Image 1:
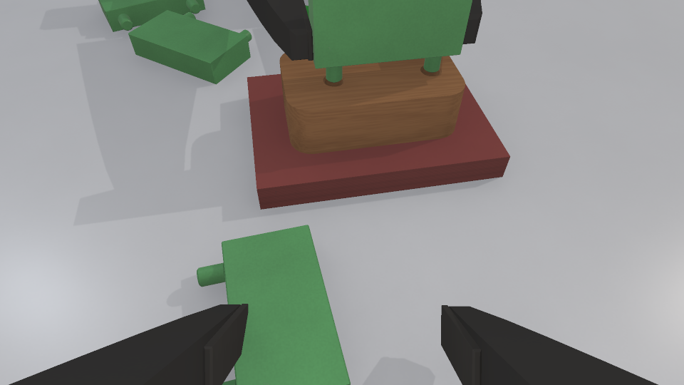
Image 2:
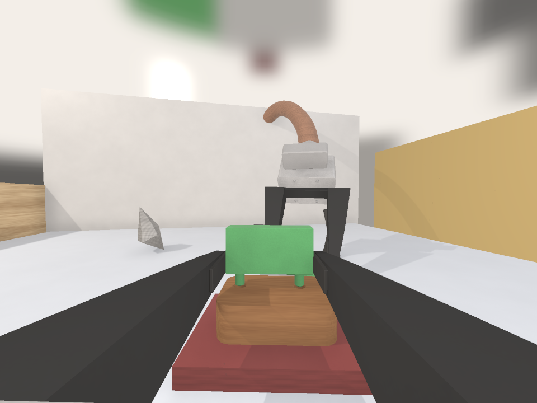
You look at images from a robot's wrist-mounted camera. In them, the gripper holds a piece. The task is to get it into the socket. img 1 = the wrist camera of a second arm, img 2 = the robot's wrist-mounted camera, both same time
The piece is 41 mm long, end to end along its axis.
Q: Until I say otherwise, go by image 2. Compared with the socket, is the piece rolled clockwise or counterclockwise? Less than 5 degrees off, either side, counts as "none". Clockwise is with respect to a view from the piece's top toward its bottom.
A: none
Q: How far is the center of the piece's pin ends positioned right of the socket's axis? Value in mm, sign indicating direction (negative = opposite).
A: 0.0
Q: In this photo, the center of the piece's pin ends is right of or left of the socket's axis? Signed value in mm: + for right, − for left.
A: 0.0
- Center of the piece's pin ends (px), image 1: (383, 73)
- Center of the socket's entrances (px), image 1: (383, 75)
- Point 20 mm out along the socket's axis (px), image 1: (387, 30)
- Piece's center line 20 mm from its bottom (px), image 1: (387, 28)
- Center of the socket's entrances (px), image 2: (269, 285)
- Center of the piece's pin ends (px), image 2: (269, 284)
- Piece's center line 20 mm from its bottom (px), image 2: (269, 256)
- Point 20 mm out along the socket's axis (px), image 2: (269, 257)
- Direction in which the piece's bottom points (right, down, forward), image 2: [0.00, 1.00, 0.03]
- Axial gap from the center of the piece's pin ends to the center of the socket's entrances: 0.7 mm
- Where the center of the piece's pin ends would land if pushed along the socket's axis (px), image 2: (269, 285)
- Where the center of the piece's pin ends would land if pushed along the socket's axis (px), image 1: (383, 75)
